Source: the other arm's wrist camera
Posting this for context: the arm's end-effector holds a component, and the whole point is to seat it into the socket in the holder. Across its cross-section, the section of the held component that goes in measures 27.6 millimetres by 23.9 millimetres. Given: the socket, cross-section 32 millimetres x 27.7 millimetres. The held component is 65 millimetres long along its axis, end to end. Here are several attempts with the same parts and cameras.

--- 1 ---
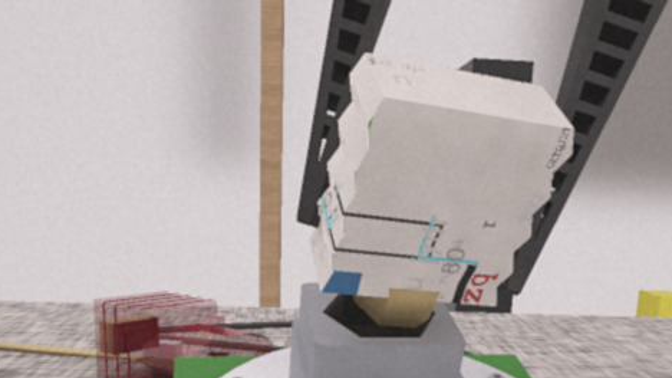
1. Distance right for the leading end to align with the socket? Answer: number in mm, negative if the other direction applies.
-2.7
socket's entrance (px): (380, 312)
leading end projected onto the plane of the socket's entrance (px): (389, 313)
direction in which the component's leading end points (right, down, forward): [-0.25, 0.70, 0.67]

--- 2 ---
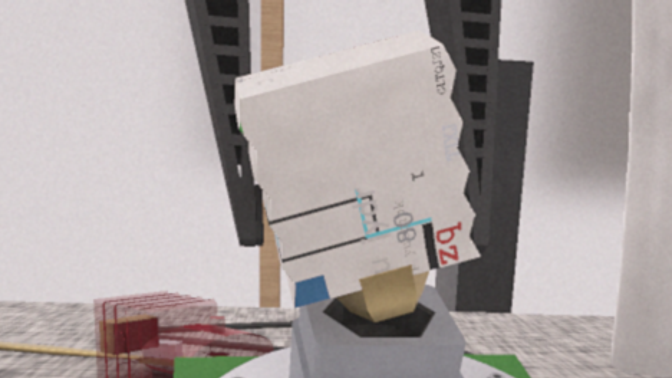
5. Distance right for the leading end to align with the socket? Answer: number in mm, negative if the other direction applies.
-1.5
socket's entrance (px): (380, 312)
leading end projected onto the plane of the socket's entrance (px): (384, 319)
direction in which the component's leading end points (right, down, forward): [0.20, 0.80, 0.56]

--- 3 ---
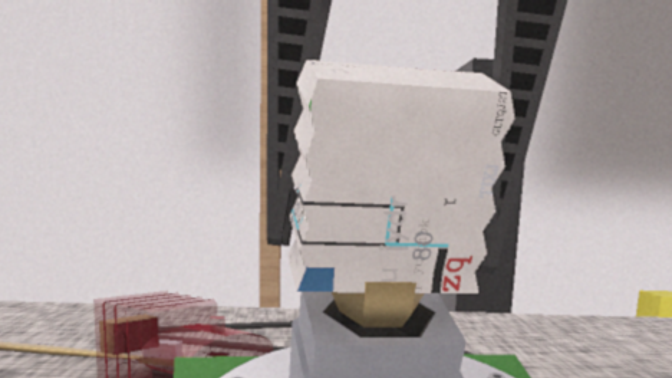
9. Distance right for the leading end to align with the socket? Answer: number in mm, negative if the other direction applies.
+1.1
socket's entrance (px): (380, 312)
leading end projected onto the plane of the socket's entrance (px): (376, 311)
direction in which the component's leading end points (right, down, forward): [-0.10, 0.85, 0.52]

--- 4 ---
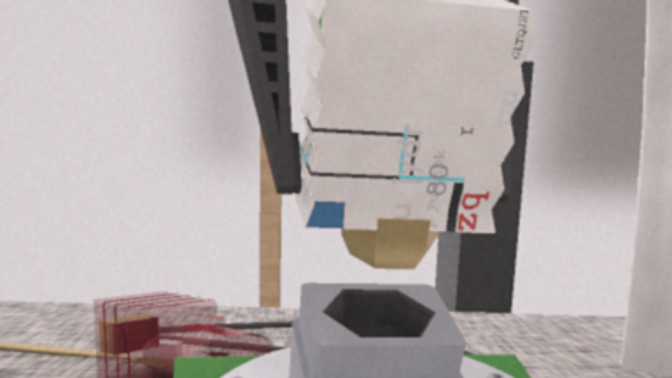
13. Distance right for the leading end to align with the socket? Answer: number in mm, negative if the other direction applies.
0.0
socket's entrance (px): (380, 312)
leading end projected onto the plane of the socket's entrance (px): (380, 312)
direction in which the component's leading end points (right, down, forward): [-0.10, 0.85, 0.52]

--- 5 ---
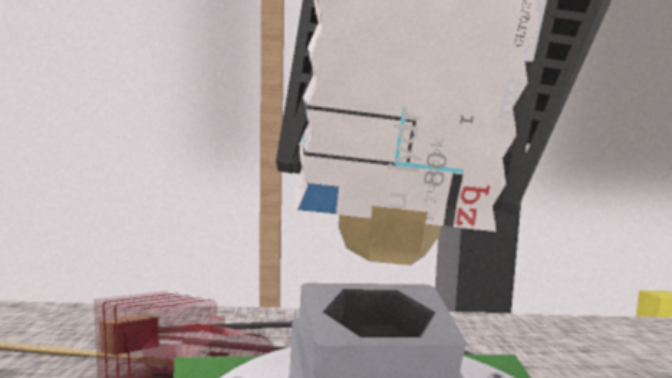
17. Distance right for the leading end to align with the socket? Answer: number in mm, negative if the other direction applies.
+0.5
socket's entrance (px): (380, 312)
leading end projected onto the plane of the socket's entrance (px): (377, 320)
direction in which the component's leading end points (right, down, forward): [-0.13, 0.89, 0.43]

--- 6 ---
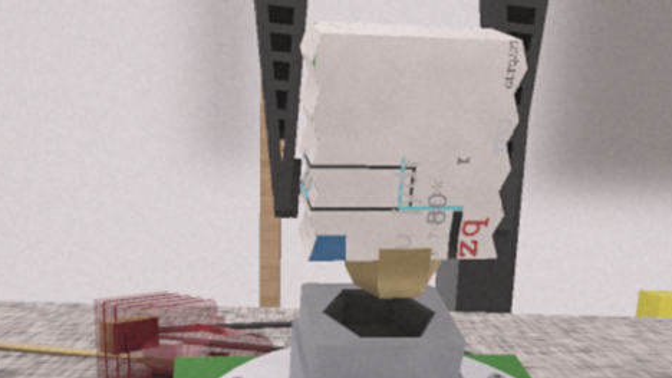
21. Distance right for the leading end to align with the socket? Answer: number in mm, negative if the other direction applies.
-2.1
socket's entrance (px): (380, 312)
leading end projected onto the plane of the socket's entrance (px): (386, 316)
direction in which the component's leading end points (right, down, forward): [-0.06, 0.86, 0.51]
